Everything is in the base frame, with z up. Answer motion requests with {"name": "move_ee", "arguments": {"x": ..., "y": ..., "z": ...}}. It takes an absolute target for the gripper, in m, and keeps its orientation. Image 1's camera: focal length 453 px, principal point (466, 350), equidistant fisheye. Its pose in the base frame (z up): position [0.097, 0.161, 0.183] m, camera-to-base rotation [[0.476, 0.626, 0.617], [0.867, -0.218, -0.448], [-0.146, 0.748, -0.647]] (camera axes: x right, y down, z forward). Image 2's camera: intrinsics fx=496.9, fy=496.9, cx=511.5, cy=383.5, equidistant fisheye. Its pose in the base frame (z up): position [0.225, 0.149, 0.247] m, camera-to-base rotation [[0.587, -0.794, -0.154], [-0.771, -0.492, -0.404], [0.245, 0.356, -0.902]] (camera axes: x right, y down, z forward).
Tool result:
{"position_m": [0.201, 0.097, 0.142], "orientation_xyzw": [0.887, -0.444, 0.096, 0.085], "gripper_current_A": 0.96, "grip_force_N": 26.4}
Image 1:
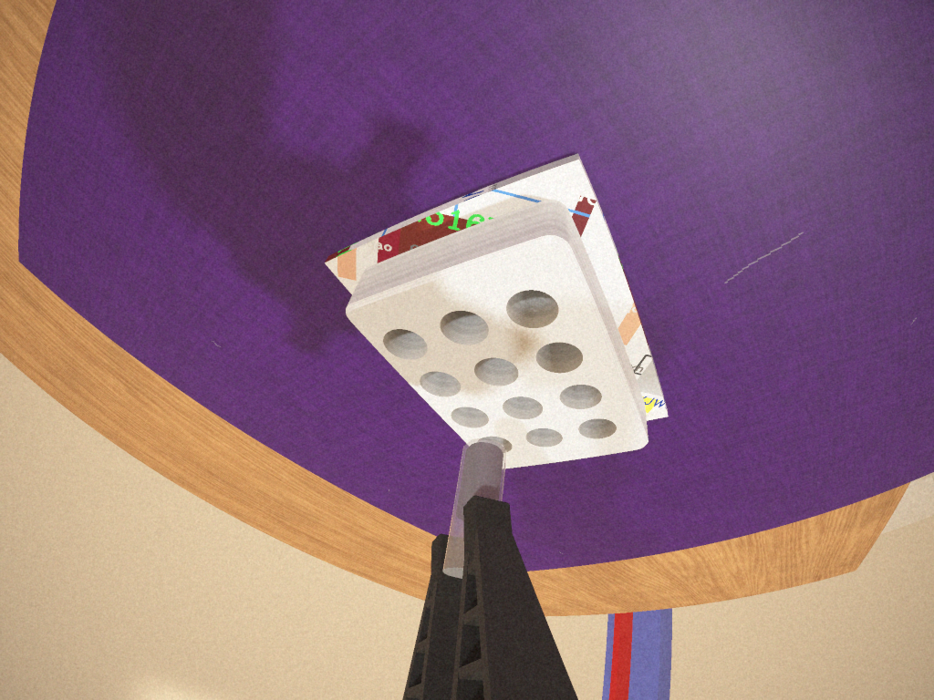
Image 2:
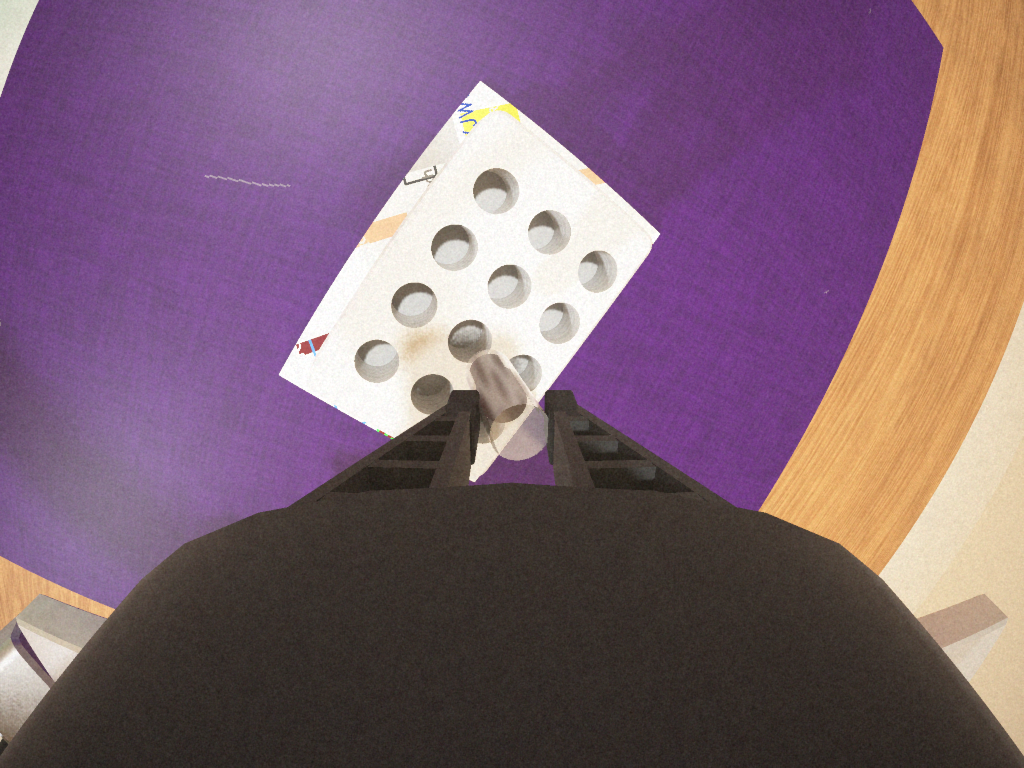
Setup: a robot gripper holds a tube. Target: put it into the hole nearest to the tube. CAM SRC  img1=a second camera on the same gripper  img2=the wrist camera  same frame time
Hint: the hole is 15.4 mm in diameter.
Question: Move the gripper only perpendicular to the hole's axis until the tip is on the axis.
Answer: {"name": "move_ee", "arguments": {"x": 0.201, "y": 0.097, "z": 0.142}}
